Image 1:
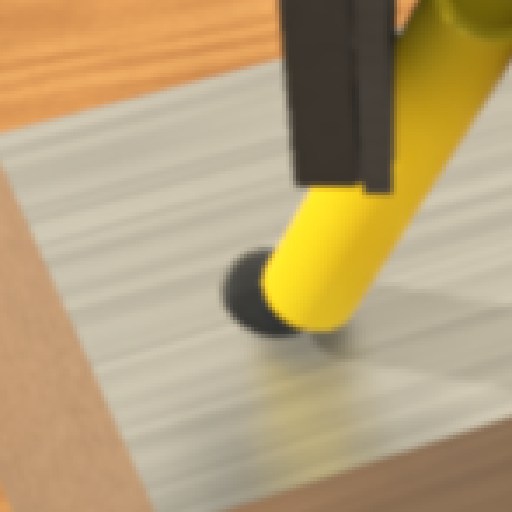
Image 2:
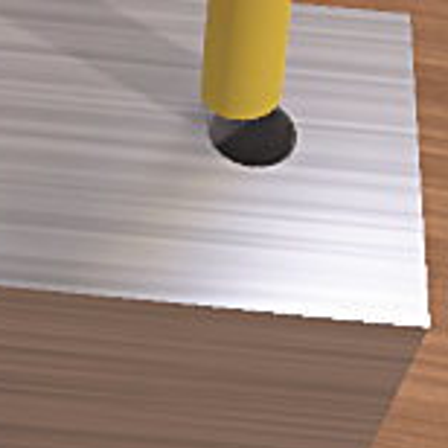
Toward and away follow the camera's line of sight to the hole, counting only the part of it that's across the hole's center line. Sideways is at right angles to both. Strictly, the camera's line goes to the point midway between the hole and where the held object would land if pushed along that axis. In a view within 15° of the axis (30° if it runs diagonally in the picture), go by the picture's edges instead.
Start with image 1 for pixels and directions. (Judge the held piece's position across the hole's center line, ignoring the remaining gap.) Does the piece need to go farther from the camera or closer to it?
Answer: Farther from the camera, by 1 mm.
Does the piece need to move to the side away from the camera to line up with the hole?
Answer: Yes
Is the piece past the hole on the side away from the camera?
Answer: No
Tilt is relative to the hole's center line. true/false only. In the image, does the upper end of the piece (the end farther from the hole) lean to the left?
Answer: false
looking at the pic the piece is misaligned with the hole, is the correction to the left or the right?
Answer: to the left
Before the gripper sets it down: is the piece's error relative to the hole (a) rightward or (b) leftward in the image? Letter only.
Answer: a
